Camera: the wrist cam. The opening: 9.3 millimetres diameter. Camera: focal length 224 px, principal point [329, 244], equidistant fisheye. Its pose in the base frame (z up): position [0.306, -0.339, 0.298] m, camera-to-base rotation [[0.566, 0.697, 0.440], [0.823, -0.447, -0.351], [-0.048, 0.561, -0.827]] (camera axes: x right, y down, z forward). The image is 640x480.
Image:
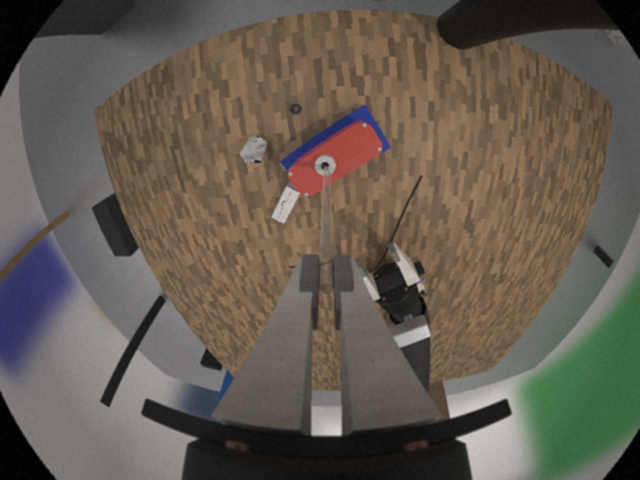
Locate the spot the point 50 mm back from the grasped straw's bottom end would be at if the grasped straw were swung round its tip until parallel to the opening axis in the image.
[323, 185]

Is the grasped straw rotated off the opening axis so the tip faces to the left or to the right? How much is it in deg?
left, 3°

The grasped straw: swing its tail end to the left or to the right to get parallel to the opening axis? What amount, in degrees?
left, 3°

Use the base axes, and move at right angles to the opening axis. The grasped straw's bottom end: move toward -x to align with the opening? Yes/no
yes

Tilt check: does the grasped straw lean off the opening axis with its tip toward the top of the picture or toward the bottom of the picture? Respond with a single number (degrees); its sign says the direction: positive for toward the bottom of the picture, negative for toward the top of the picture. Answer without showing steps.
-1

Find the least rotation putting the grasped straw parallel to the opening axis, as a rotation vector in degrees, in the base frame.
[2, -3, 0]

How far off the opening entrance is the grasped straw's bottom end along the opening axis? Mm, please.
Hard to tell when looking along the axis: roughly 0 to 24 mm. A look from the side would help.

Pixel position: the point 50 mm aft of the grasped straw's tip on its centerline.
[326, 186]

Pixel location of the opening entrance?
[325, 166]

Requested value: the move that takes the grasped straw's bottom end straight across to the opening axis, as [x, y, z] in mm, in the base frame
[-3.0, -0.7, 0.0]

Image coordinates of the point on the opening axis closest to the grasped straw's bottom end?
[324, 167]

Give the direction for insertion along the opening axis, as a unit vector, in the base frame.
[0.00, 0.00, -1.00]
